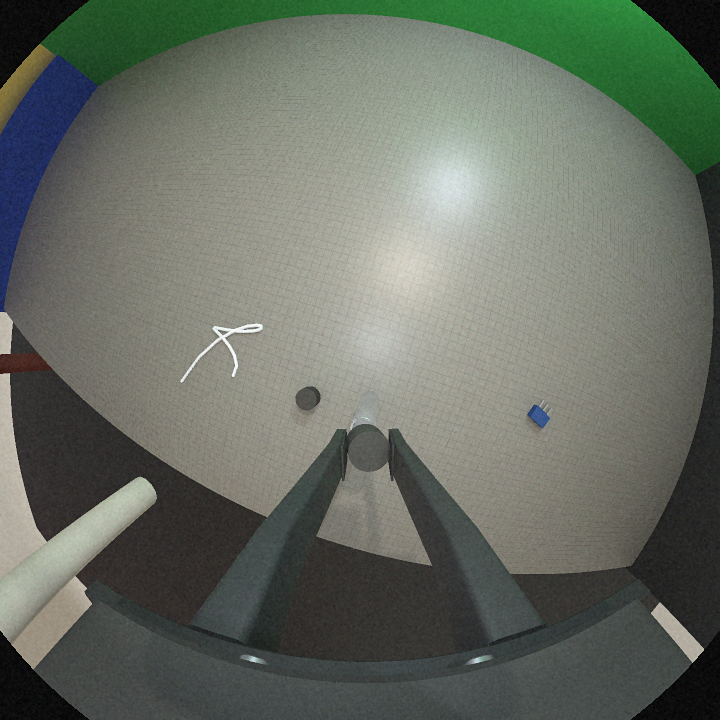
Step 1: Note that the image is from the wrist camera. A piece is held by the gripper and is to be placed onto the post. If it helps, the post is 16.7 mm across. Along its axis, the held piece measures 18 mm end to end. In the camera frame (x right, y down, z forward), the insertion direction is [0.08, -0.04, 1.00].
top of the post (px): (362, 429)
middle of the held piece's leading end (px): (364, 442)
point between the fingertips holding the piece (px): (367, 444)
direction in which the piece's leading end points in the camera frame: [-0.12, 0.01, 0.99]
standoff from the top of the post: 25.3 mm
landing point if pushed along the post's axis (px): (367, 430)
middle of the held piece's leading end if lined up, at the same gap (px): (359, 441)
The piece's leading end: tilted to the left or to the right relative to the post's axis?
left
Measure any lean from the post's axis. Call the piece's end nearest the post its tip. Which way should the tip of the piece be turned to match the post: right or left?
Right
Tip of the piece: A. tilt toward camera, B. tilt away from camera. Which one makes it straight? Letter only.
A
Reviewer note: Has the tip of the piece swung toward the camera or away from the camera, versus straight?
The tip has swung 6° away from the camera.
